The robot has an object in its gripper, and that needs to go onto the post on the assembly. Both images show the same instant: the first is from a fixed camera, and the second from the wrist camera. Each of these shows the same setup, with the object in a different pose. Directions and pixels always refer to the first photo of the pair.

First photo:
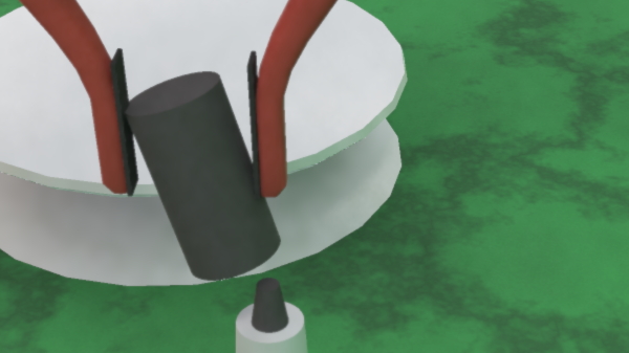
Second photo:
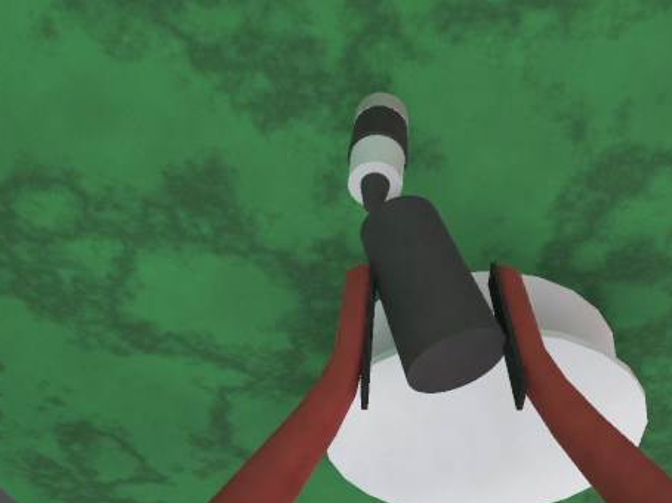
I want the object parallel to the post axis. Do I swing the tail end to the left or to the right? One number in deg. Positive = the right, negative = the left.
+16

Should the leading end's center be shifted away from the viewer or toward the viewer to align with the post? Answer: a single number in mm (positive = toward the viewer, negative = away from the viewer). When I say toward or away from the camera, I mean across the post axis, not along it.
+2.6

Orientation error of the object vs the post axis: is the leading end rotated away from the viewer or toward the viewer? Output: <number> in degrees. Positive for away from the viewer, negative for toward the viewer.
-10
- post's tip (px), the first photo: [268, 284]
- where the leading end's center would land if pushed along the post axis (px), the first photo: [237, 277]
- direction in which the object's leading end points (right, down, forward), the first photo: [0.29, 0.85, 0.44]
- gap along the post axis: 4.8 mm

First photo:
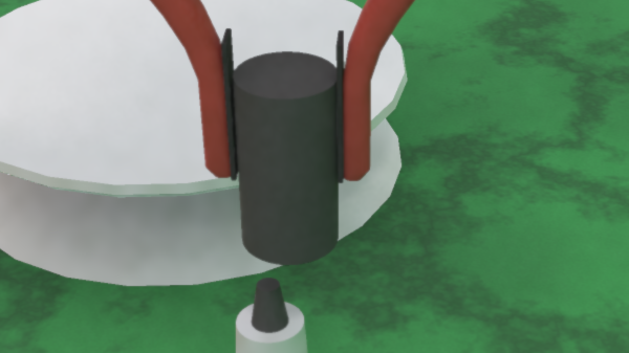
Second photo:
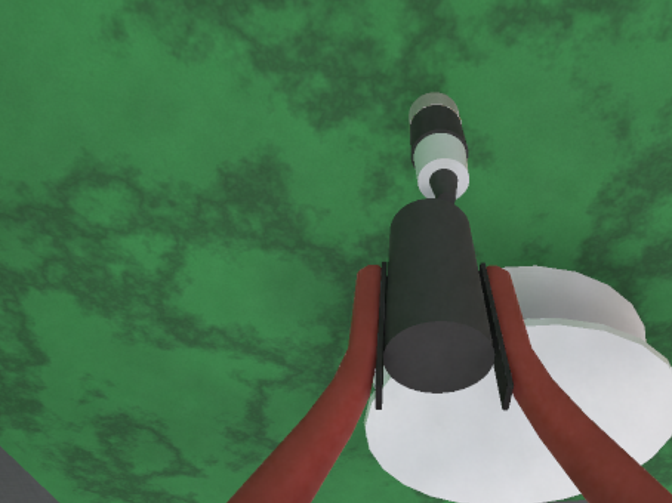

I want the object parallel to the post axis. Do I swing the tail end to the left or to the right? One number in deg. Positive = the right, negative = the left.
-1

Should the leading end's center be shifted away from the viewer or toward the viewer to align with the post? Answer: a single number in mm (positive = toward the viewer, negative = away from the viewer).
+1.5

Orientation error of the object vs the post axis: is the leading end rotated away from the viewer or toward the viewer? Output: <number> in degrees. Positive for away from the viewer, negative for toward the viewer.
0
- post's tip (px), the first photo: [268, 284]
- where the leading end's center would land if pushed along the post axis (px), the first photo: [292, 278]
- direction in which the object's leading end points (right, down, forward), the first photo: [-0.01, 0.82, 0.57]
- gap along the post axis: 8.7 mm

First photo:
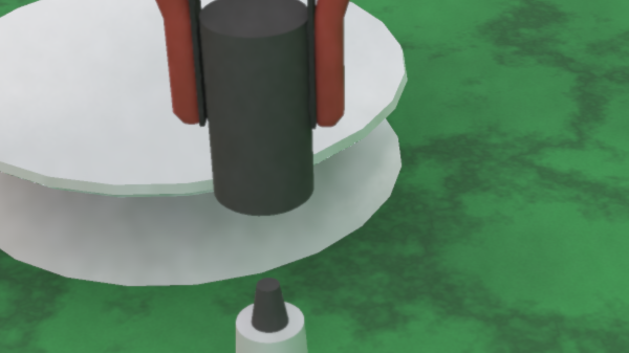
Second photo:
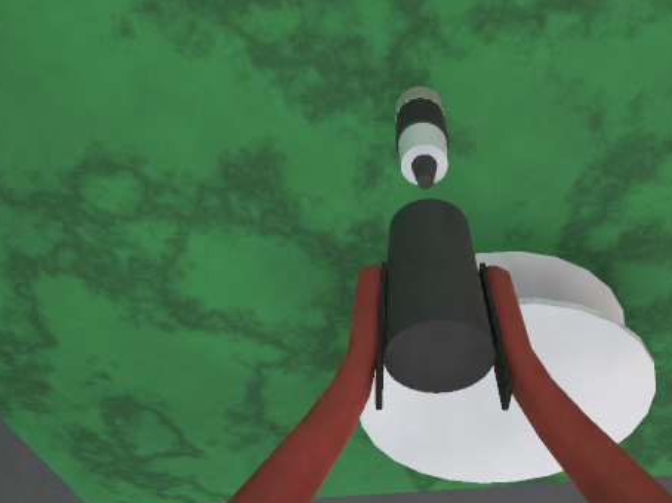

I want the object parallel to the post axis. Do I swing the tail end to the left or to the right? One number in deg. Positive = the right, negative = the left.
0

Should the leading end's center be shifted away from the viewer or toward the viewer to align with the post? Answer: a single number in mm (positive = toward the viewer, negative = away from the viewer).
-0.1

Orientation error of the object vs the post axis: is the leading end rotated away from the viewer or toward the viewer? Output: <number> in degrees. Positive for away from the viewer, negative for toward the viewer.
0
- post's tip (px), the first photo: [268, 284]
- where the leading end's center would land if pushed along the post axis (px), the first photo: [269, 284]
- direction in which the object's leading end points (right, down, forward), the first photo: [0.00, 0.82, 0.58]
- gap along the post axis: 20.0 mm

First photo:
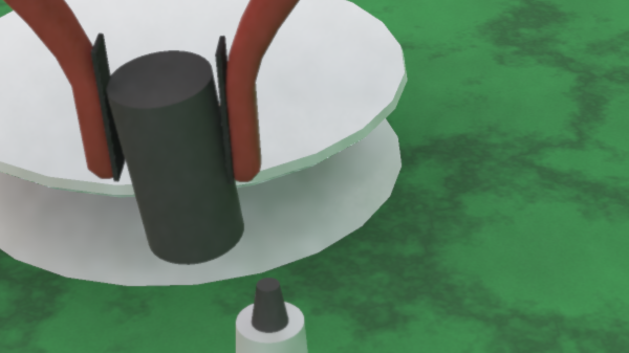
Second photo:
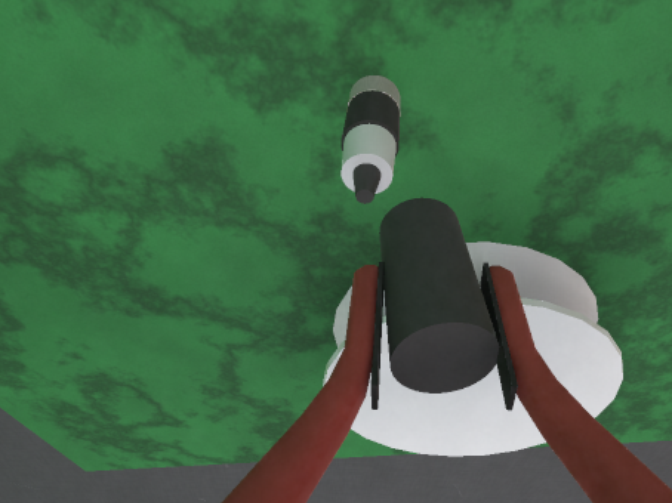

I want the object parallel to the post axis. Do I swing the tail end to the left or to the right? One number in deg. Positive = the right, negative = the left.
+6

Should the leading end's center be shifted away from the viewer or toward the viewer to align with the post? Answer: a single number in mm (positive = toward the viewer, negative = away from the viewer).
+2.7

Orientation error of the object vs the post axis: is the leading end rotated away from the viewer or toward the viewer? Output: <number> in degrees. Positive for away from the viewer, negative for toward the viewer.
+4
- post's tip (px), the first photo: [268, 284]
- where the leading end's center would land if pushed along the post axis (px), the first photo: [201, 280]
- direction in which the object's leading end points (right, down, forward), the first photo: [0.10, 0.76, 0.64]
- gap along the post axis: 10.1 mm
